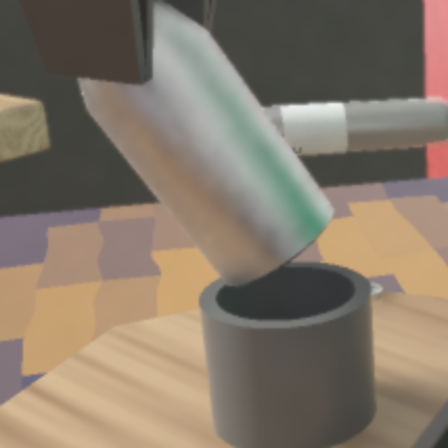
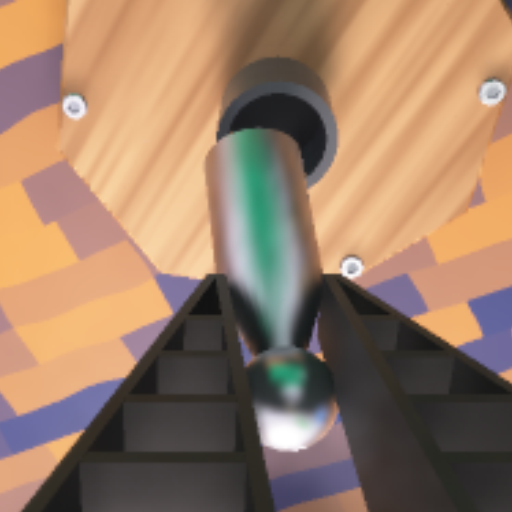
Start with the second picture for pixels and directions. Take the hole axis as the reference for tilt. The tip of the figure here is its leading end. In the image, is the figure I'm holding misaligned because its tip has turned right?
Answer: No
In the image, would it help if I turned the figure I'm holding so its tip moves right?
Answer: Yes
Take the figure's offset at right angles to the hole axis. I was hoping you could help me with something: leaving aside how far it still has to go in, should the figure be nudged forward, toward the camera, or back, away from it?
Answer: forward
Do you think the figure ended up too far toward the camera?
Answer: No
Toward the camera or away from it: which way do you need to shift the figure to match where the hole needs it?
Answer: Toward
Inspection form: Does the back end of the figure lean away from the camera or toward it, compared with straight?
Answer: The back end leans 30.5° away from the camera.
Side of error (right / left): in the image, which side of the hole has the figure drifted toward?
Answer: Left
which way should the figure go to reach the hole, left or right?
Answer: right
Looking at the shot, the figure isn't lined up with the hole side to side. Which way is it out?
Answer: Left
